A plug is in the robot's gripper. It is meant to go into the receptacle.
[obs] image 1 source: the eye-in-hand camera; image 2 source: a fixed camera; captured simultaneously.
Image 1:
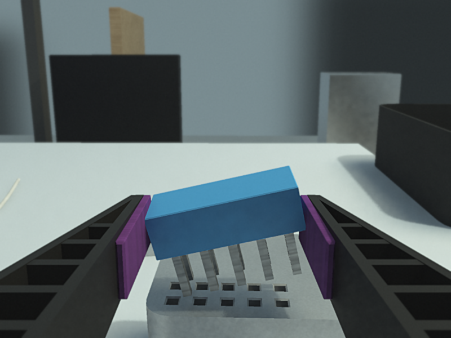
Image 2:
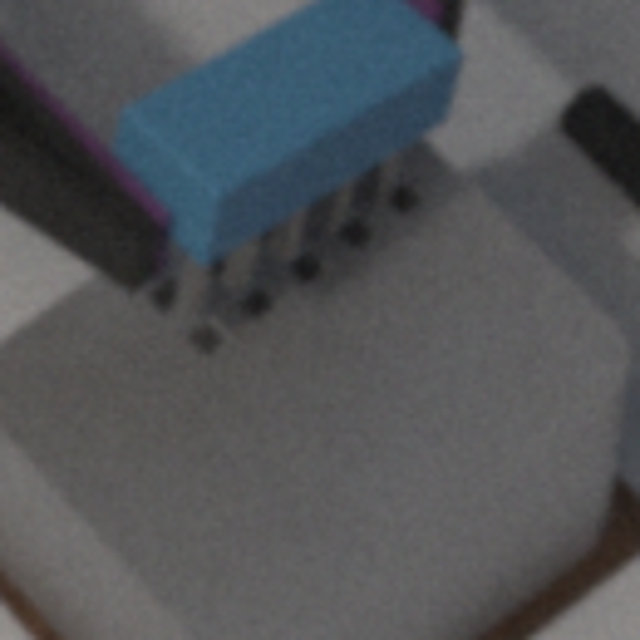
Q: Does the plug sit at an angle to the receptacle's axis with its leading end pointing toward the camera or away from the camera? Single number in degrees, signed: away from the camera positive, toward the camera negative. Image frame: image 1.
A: +2

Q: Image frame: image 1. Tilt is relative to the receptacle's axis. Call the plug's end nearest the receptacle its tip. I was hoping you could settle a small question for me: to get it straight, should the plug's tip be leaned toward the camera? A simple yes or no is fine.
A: Yes

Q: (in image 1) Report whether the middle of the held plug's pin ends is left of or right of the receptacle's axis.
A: Right

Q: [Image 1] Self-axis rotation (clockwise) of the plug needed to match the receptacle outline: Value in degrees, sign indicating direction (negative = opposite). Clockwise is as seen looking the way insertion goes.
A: +2

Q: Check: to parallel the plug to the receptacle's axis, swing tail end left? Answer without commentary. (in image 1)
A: No

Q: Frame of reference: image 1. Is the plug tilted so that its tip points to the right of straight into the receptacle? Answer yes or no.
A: yes
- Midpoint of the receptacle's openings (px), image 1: (227,293)
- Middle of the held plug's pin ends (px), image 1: (241,275)
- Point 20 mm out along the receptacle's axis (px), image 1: (227,233)
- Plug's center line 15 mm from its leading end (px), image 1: (230,230)
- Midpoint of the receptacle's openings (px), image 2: (285,244)
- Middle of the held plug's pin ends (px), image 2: (259,233)
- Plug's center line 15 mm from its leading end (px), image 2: (279,150)
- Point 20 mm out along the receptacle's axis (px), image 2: (288,156)
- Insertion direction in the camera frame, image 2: [0.05, 0.62, 0.78]
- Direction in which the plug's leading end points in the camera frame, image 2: [-0.11, 0.74, 0.66]
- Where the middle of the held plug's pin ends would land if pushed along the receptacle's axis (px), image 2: (259,260)
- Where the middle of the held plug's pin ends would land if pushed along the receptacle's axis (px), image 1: (241,294)
